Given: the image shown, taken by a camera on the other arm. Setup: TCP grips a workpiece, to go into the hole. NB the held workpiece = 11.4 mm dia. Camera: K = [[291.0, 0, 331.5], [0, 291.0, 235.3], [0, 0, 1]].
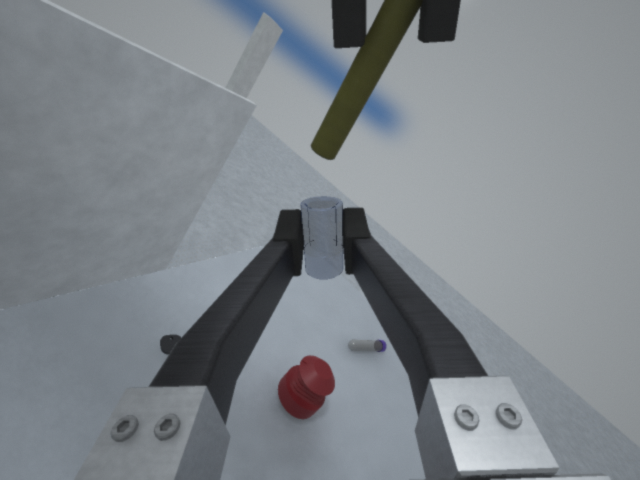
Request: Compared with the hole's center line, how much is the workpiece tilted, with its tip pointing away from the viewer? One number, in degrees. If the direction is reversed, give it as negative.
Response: 6
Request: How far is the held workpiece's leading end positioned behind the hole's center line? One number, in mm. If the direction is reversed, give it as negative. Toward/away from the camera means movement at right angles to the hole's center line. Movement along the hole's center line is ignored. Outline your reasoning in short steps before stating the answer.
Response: Tip at (321, 153), hole at (321, 202)
Gap along the axis ≈ 20.4 mm
Pushed straight in, it lands at (323, 200)
Its miss has a component of 2.2 px away from the viewer
Scale that way ≈ 0.74 px/mm
Offset = 2.2 / 0.74 = 3.0 mm
Final answer: 3.0
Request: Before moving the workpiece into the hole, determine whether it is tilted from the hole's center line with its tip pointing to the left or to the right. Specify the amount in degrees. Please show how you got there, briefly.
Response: Tip at (321, 153)
50 mm back along its center line: (390, 24)
If it were straight, that would be at (315, 4)
The difference has a component of 73.7 px to the right
At about 2.92 px/mm, that's 73.7 / 2.92 = 25.2 mm
Its rear end leans asin(25.2 / 50) = 30° that way, so its tip points to the left
Final answer: left, 30°
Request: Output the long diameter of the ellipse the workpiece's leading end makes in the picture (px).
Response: 23 px
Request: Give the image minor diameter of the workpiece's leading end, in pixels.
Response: 6 px
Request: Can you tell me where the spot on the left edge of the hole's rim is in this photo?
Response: (307, 203)
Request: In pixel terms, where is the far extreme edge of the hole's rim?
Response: (321, 197)
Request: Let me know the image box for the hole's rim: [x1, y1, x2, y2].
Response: [307, 197, 335, 207]
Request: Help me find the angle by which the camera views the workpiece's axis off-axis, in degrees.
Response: 76°
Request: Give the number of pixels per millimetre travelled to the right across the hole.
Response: 2.3
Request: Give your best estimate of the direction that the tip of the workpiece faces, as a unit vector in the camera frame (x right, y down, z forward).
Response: [-0.49, 0.75, 0.45]
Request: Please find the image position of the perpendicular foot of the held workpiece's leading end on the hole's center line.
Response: (319, 155)
